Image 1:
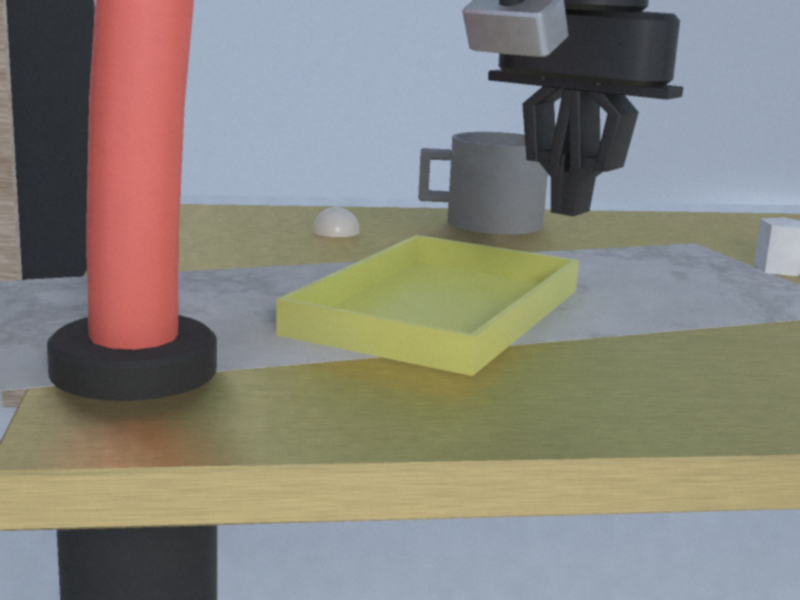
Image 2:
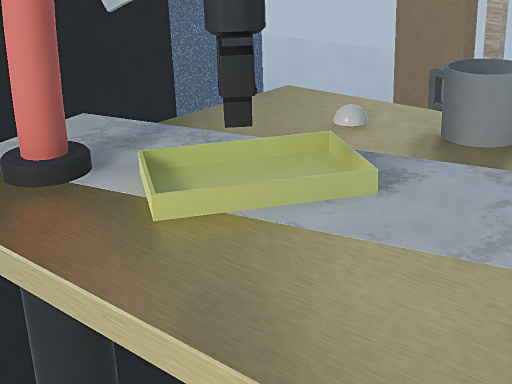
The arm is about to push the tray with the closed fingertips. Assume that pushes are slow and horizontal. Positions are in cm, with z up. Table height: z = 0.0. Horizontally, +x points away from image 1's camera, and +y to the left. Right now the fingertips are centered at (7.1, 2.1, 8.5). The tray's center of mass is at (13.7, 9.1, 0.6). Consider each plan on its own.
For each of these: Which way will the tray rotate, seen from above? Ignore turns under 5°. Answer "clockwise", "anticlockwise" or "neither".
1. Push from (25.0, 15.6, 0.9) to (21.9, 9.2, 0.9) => clockwise
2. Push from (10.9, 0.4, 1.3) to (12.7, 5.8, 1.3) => neither
